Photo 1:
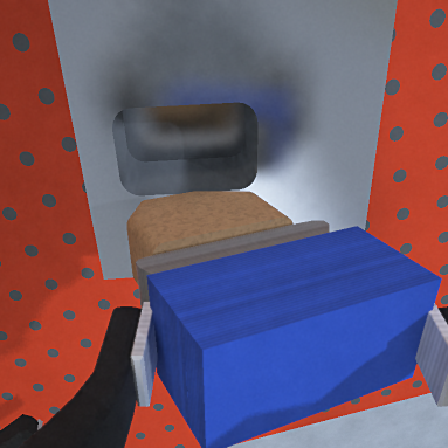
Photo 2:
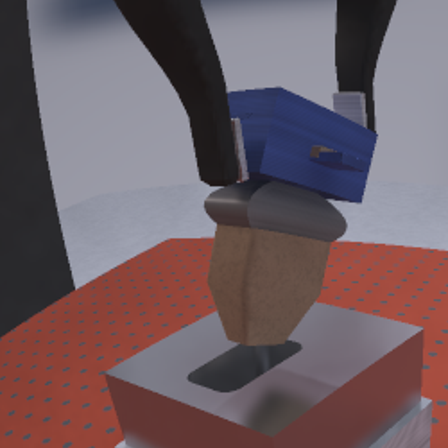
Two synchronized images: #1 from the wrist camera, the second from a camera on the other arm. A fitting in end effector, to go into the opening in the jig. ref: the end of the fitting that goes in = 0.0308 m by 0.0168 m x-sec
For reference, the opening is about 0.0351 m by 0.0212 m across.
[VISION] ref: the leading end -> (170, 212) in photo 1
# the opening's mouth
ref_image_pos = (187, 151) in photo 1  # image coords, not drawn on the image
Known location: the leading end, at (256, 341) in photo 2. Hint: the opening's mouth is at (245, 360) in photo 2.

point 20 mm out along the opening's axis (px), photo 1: (189, 179)
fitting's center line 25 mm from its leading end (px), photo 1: (214, 256)
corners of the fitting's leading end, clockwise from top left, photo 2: (225, 339), (264, 337), (285, 344), (246, 345)
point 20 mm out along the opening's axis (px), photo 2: (237, 300)
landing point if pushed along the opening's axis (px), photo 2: (260, 376)
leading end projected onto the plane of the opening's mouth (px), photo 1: (170, 195)

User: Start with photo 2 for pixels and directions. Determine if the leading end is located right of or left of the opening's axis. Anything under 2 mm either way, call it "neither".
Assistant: right

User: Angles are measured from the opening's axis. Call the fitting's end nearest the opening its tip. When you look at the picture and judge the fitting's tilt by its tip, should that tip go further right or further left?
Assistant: The tip should go further right.

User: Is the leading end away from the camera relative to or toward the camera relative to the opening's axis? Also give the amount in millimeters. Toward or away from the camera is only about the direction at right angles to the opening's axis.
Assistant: toward, 11.5 mm

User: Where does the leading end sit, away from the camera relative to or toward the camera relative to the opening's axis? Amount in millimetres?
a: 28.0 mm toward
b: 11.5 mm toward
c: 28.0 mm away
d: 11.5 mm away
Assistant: b

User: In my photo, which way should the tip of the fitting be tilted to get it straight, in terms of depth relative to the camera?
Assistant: Away from the camera

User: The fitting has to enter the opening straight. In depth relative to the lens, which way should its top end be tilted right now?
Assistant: Toward the lens

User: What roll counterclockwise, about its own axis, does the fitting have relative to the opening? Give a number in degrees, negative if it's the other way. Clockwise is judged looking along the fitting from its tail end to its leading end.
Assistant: -2

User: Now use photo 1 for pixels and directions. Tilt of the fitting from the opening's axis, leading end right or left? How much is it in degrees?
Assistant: left, 22 deg
